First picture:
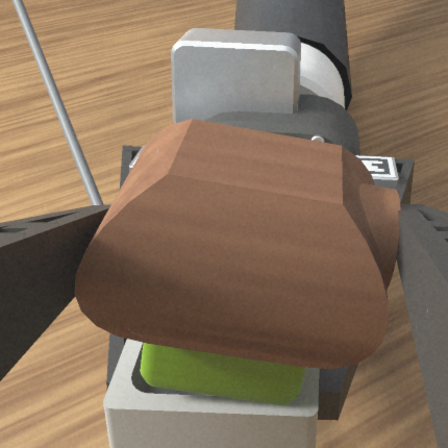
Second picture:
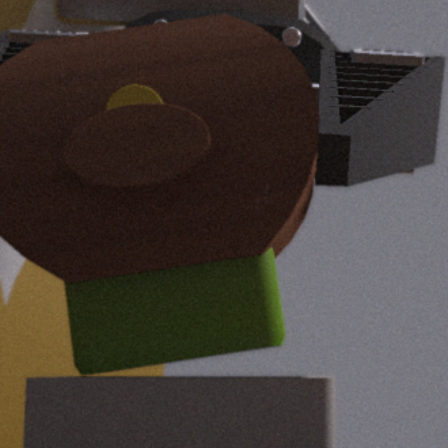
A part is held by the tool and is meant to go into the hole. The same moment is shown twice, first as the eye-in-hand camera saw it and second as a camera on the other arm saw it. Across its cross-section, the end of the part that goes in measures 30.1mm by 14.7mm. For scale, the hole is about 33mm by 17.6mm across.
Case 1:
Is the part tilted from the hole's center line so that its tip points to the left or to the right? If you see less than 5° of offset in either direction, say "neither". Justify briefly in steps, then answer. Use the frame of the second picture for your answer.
Tip at (185, 360)
30 mm back along its center line: (158, 161)
If it were straight, that would be at (189, 160)
The difference has a component of 30.4 px to the left
At about 6.71 px/mm, that's 30.4 / 6.71 = 4.5 mm
Its tail end leans asin(4.5 / 30) = 9° that way, so its tip points to the right
So: Right
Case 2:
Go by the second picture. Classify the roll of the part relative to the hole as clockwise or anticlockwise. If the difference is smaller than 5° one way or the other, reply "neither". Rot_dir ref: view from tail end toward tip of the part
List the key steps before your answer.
Across its tip, its midline runs from (89, 374) to (282, 345)
Matched to the hole, that would run from (89, 374) to (282, 345)
So it's rolled about 0°
So: neither
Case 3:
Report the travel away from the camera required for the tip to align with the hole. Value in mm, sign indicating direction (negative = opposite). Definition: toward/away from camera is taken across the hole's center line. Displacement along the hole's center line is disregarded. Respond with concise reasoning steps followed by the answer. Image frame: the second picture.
The second picture: tip at (185, 360), hole at (191, 376)
The first picture: tip at (224, 364), hole at (220, 357)
Let g be the gap along the axis, d the offset away from the second picture's camera, and s the offset to the right in the second picture
s ≈ -0.8 mm
In the second picture it looks 2.4 mm out along the axis: 1.0 g + 0.01 d = 2.4
In the first picture it looks -1.4 mm out along the axis: 0.66 g - 0.75 d + 0.05 s = -1.4
Solving: g = 2.4 mm, d = 3.9 mm
So: -3.9
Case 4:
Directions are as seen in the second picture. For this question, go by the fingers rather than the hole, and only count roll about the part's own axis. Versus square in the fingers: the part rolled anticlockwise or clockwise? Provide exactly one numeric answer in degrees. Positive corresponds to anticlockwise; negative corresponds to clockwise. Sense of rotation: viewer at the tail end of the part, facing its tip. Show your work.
Across its tip, its midline runs from (89, 374) to (282, 345)
Square in the fingers, that would run from (89, 374) to (282, 345)
So it's rolled about 0°
So: 0
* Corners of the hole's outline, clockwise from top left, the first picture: (150, 320), (304, 326), (300, 399), (125, 392)
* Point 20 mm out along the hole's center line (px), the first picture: (218, 280)
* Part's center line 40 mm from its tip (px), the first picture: (255, 195)
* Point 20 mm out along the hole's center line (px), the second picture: (193, 237)
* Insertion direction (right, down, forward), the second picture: [0.00, 0.99, -0.12]
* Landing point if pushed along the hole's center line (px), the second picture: (185, 376)
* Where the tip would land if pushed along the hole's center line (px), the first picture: (224, 373)
